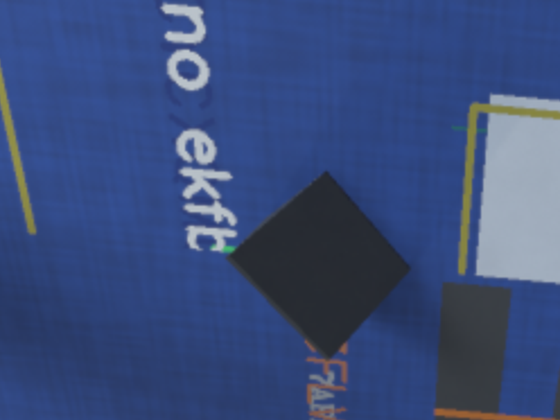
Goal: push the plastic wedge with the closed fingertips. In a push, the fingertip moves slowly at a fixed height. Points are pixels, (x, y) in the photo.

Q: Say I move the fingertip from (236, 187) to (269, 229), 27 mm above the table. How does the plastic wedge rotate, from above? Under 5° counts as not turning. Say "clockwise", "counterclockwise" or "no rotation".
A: no rotation
